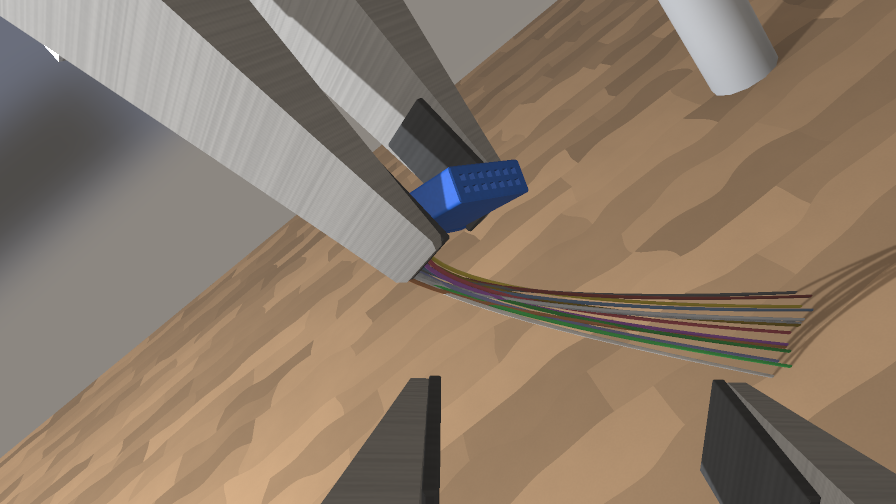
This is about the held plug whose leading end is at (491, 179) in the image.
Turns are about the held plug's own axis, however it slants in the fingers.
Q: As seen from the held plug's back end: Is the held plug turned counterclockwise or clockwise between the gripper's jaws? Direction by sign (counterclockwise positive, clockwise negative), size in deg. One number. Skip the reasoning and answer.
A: 19.1
